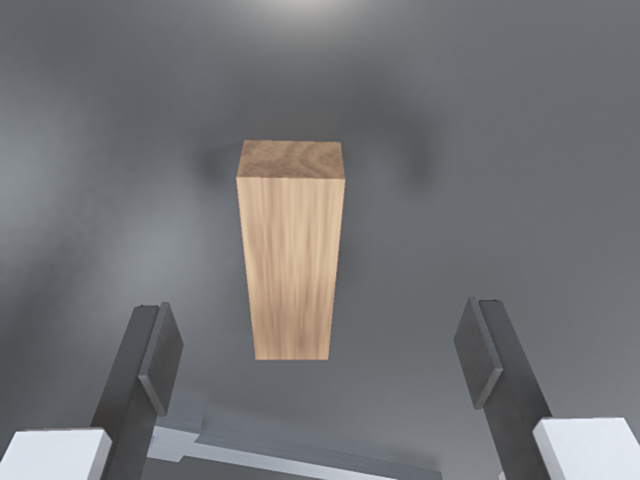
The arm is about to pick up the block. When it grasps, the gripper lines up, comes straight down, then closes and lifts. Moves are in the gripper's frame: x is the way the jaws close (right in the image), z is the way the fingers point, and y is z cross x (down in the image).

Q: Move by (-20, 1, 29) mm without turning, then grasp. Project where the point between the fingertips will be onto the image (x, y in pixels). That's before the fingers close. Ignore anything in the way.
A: (258, 255)

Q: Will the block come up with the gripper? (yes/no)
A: yes

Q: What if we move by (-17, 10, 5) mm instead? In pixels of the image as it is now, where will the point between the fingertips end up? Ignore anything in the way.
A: (265, 328)

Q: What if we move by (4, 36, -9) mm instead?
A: (330, 408)

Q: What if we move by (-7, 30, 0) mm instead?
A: (299, 375)

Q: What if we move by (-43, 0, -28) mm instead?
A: (147, 416)

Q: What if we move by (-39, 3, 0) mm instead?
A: (188, 329)

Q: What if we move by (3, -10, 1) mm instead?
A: (329, 297)

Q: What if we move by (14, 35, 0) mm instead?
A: (360, 382)
